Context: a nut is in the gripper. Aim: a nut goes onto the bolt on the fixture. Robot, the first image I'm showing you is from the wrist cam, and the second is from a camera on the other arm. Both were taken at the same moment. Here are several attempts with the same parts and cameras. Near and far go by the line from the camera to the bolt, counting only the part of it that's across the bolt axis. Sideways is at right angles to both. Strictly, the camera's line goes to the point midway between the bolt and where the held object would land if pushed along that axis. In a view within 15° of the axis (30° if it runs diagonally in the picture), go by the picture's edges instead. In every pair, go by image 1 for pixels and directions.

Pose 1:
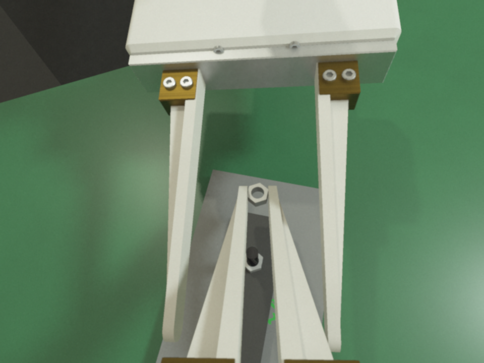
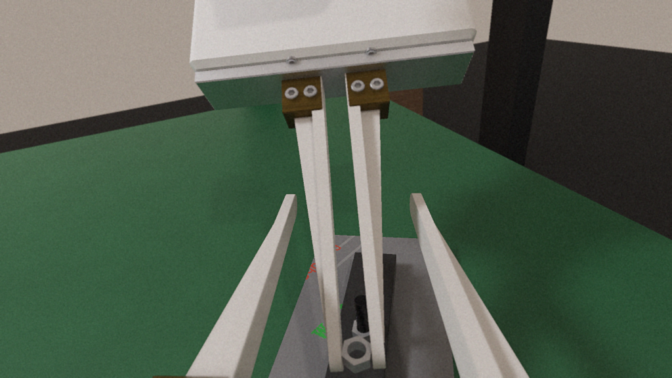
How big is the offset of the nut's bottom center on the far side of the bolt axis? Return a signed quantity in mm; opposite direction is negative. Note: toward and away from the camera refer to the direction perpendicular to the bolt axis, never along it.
+27.4

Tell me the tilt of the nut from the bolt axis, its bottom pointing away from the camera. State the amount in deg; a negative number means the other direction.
-3

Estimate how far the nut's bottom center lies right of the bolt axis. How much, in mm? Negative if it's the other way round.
+3.8
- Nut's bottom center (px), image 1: (258, 197)
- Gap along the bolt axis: 1.8 mm

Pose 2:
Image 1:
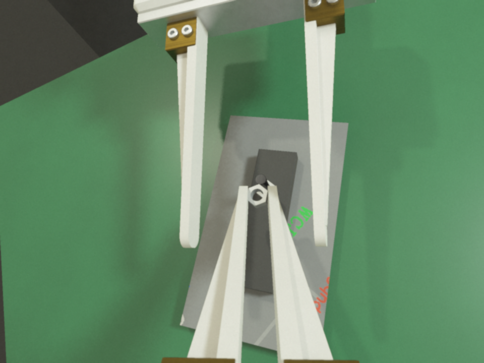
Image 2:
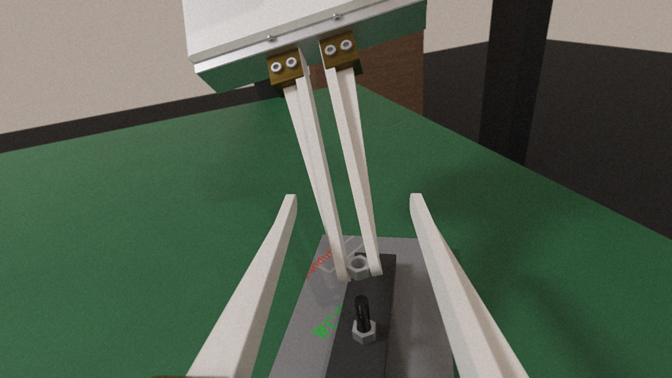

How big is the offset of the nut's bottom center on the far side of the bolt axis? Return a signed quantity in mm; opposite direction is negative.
-10.3

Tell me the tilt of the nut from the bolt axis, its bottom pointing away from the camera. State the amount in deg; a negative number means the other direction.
0

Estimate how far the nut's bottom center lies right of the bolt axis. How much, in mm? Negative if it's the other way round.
-5.5
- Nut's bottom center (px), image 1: (258, 197)
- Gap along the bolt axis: 4.4 mm

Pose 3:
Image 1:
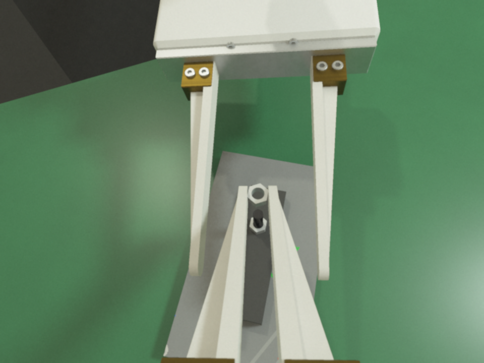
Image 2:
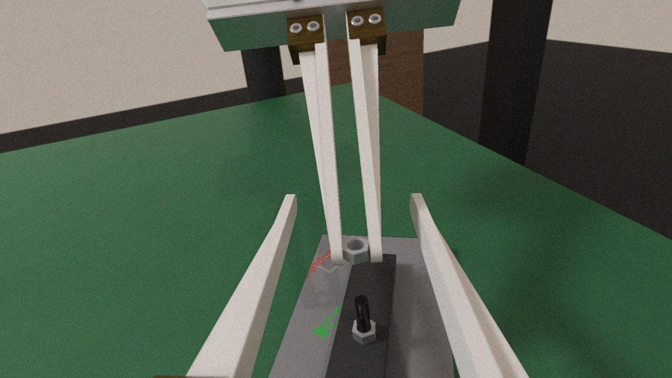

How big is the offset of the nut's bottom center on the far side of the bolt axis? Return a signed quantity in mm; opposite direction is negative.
0.0

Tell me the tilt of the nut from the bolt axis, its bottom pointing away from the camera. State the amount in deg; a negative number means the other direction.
0

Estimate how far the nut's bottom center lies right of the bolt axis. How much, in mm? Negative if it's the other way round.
0.0
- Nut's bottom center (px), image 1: (257, 197)
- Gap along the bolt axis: 24.0 mm

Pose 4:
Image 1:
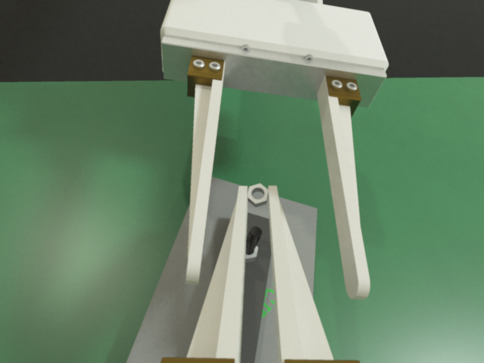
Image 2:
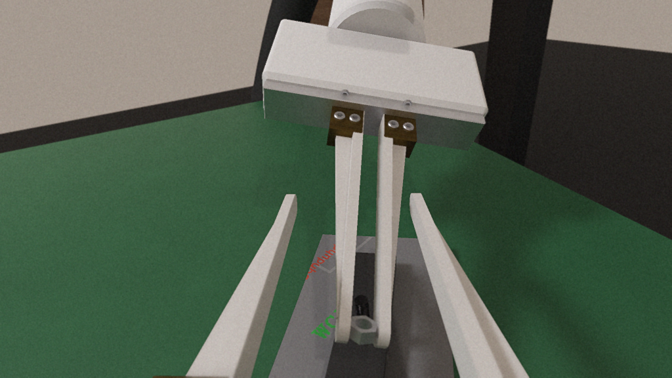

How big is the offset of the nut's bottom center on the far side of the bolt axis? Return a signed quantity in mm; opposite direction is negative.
+18.0

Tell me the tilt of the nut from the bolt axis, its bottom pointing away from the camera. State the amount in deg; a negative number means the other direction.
+21
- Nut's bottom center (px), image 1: (257, 197)
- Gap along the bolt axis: 2.1 mm

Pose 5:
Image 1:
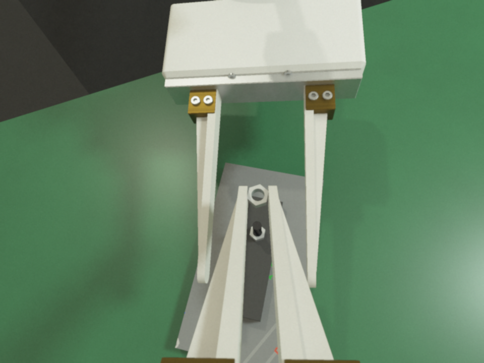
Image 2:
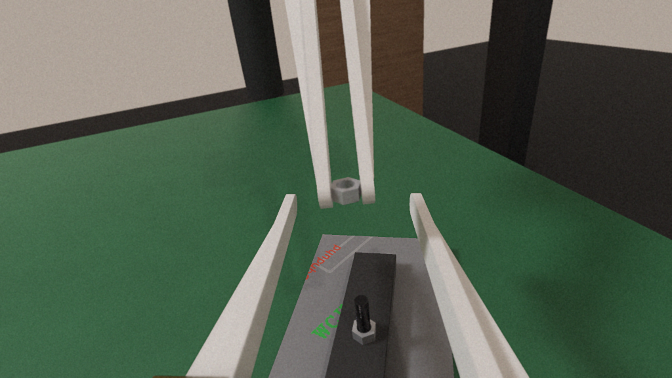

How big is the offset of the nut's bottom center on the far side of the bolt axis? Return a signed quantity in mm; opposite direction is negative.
+0.1

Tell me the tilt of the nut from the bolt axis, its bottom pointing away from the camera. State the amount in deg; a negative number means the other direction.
+3

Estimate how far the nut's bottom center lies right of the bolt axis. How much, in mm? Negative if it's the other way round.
+1.4
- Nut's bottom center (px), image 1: (258, 197)
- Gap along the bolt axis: 50.2 mm
